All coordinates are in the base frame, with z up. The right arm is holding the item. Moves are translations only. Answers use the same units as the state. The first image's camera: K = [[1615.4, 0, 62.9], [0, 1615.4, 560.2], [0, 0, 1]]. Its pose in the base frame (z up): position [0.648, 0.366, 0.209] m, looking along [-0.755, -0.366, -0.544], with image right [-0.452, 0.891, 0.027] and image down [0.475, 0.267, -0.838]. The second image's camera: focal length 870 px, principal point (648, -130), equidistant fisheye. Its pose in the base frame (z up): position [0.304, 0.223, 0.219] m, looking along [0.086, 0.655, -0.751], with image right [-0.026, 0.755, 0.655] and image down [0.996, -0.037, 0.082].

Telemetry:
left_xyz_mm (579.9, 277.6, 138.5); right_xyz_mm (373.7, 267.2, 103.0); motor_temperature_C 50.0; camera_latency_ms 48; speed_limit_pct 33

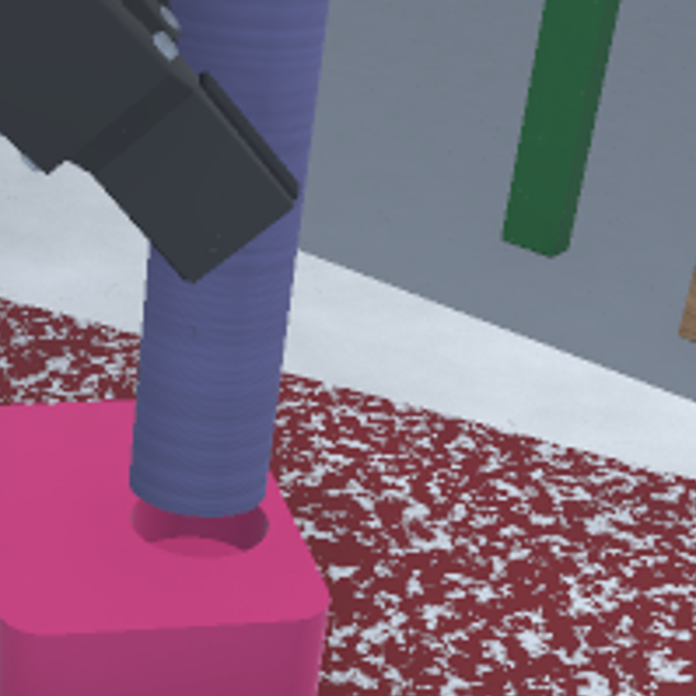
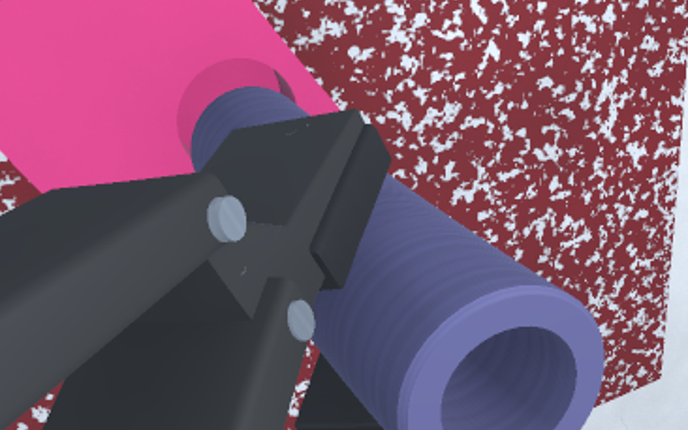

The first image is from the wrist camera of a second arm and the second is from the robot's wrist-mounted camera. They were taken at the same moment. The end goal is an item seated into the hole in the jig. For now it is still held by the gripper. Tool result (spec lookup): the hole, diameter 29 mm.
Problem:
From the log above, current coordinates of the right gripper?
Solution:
(373.7, 267.2, 103.0)
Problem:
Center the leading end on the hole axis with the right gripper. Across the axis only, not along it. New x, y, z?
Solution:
(370.5, 267.1, 103.0)
